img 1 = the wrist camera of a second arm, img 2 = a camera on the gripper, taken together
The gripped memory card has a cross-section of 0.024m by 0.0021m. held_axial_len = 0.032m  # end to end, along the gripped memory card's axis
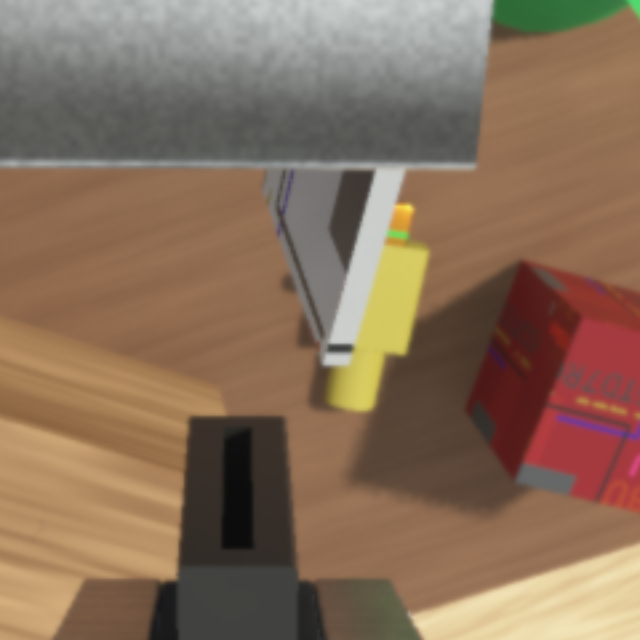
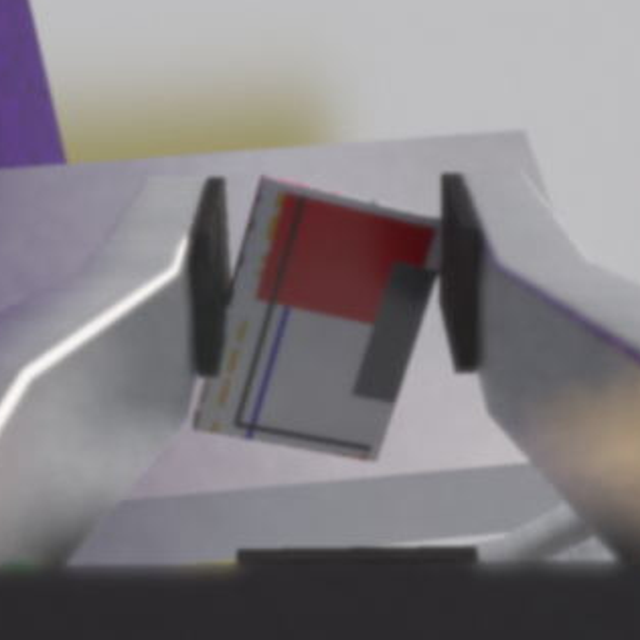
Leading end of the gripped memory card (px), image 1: [302, 274]
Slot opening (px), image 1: [237, 483]
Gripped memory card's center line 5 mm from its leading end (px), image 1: [315, 221]
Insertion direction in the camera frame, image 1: [0.00, 0.86, 0.52]
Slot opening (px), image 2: [357, 567]
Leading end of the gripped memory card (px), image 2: [285, 443]
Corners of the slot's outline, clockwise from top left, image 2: [260, 562], [454, 559], [457, 573], [259, 575]
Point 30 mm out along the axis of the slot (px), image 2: [353, 354]
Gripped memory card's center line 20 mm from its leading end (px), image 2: [330, 293]
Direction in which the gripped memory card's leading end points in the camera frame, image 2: [-0.28, 0.94, 0.22]
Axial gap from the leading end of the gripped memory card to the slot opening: 14.8 mm
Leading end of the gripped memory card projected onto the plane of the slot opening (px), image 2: [289, 541]
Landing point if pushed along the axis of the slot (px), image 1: [298, 442]

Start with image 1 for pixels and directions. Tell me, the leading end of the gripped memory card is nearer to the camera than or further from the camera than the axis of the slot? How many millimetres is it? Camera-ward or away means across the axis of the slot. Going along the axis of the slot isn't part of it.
8.7 mm further

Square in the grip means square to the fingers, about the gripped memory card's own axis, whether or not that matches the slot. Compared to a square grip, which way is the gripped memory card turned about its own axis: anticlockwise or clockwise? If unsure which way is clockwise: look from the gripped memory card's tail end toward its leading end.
Anticlockwise

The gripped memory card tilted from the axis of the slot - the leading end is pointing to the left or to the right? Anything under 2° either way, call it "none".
Left

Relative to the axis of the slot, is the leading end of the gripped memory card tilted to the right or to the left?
Left

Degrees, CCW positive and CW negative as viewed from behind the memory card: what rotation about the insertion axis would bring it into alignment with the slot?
-12°

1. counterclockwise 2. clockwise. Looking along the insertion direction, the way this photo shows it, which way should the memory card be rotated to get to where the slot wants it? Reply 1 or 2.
2

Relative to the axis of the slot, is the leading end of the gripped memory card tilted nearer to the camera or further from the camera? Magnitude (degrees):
18° further

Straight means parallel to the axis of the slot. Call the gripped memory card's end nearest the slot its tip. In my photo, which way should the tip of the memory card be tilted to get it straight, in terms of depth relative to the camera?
Toward the camera

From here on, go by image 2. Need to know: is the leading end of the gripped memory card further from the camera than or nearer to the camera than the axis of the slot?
Further
